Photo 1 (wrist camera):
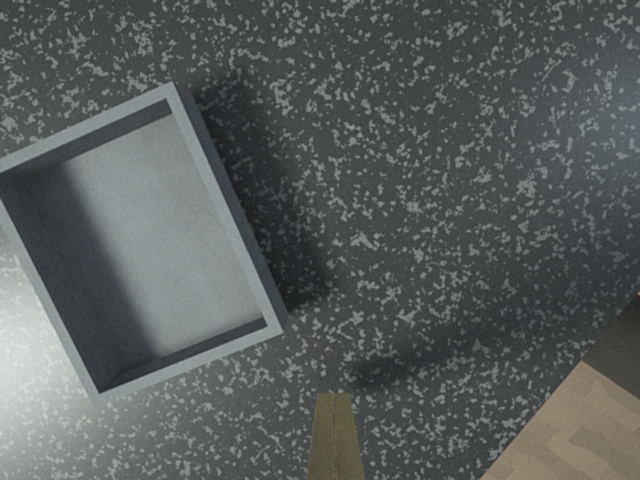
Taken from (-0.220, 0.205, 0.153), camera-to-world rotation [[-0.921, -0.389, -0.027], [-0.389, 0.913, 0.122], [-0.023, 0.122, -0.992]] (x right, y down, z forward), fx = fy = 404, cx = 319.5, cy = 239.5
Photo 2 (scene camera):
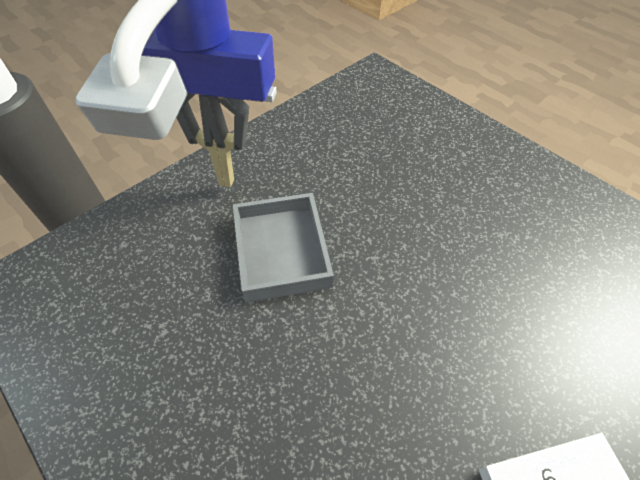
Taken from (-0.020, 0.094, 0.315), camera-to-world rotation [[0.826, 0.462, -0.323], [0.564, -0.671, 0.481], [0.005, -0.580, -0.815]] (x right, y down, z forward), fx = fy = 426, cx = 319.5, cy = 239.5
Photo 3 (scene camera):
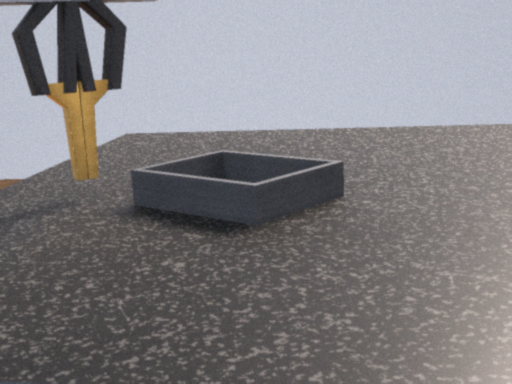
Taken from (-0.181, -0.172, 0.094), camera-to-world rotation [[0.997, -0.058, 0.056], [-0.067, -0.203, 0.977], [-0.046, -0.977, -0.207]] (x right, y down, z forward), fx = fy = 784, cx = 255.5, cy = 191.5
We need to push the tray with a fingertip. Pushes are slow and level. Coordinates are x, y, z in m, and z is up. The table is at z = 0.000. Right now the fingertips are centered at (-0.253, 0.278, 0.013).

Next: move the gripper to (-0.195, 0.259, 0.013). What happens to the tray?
It slides along with almost no turn.

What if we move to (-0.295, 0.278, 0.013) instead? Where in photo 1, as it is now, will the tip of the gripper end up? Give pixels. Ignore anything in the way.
(436, 449)
